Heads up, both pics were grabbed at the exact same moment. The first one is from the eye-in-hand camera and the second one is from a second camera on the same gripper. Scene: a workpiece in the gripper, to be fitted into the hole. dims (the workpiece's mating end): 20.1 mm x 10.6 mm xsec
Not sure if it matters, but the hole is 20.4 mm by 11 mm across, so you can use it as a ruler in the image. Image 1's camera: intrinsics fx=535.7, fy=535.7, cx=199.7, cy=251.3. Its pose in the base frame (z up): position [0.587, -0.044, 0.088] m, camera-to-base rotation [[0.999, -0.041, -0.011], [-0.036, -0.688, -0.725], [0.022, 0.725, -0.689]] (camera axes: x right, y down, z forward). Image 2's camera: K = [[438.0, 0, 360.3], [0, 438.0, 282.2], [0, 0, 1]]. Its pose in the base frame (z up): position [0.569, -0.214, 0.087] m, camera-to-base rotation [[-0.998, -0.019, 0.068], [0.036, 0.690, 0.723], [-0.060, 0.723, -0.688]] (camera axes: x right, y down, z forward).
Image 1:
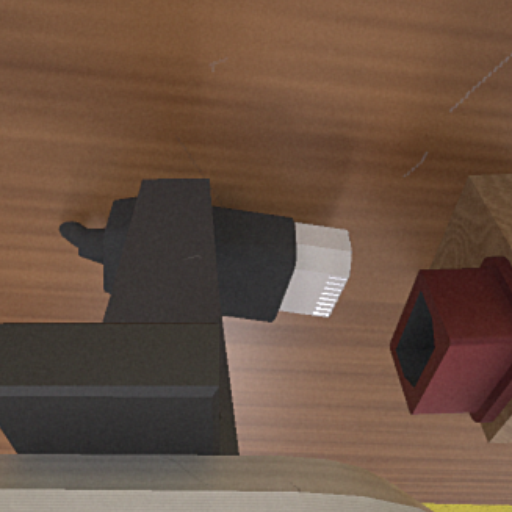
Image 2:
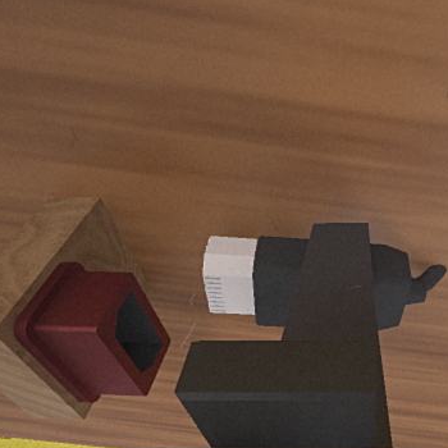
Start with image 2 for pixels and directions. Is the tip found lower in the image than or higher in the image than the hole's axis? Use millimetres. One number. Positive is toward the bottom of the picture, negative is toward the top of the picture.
-14.4

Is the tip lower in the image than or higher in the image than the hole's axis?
Higher

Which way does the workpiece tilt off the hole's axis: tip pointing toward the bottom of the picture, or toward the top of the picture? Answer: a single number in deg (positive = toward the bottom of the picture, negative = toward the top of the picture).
-1

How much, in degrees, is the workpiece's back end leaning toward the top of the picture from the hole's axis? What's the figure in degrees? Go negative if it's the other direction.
-1

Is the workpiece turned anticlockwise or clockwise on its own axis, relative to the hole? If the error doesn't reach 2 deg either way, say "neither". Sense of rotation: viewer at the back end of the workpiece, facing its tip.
neither

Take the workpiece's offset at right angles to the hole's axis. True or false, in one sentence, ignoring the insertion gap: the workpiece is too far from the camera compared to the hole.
True, it is too far from the camera.

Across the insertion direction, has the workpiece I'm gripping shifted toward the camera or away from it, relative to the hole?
It has shifted away from the camera.

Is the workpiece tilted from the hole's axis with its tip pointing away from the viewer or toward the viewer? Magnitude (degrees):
10 deg toward
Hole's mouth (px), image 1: (415, 344)
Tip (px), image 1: (336, 279)
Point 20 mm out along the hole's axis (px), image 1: (313, 348)
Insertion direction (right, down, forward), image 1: [1.00, -0.04, -0.01]
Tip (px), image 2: (210, 279)
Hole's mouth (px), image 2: (138, 336)
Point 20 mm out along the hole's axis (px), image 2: (223, 339)
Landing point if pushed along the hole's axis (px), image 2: (166, 278)
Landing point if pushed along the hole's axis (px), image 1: (389, 277)
